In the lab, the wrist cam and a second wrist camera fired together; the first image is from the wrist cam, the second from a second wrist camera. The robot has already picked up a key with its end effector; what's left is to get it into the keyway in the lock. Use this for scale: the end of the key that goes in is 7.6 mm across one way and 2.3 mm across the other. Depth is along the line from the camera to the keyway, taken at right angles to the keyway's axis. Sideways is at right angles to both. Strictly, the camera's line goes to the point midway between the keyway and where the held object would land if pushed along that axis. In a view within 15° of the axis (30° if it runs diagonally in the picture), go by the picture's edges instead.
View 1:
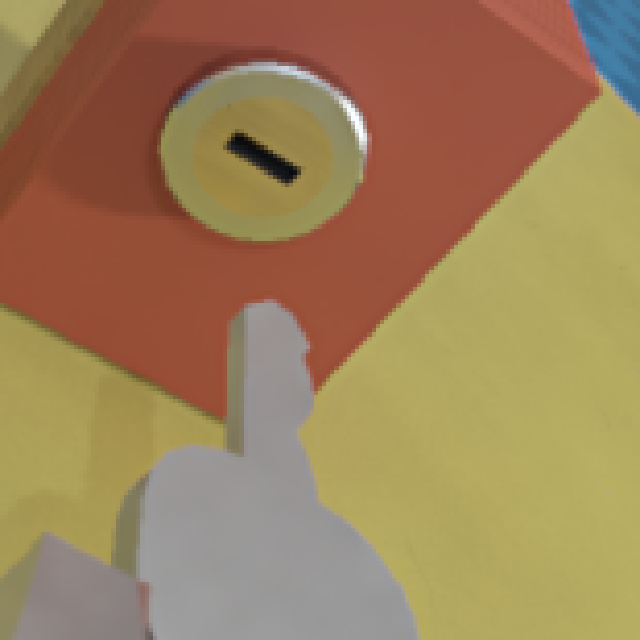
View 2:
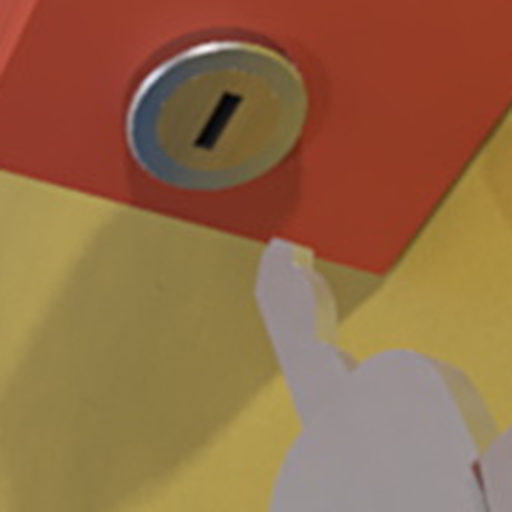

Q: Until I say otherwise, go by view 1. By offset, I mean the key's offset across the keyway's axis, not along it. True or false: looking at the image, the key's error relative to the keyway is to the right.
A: True
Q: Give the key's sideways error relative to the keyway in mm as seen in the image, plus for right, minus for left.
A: +0.9 mm
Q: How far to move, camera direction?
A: 0.9 mm toward the camera.
